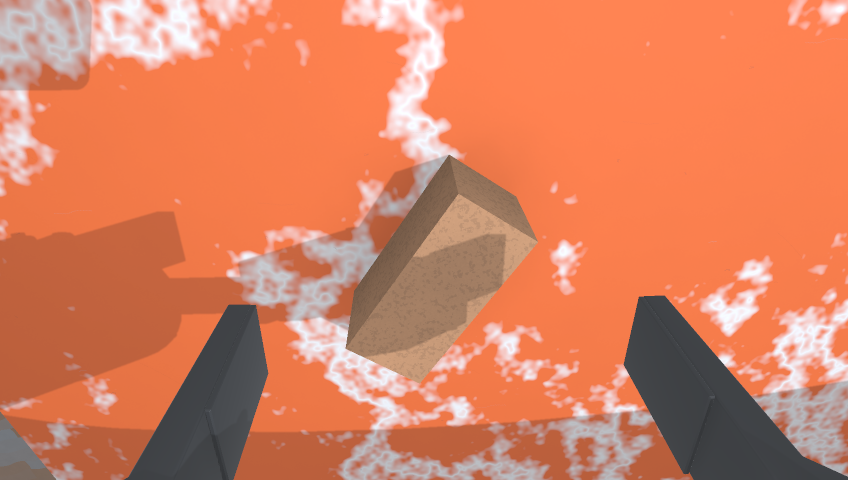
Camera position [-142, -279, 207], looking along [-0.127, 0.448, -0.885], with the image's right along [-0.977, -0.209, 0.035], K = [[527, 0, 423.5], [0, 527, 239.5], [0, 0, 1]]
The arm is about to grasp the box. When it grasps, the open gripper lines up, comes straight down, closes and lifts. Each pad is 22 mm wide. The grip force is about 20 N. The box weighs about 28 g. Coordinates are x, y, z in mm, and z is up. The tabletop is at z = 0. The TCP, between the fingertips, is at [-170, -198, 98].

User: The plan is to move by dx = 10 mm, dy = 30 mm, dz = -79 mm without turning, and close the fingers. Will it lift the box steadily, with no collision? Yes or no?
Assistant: Yes
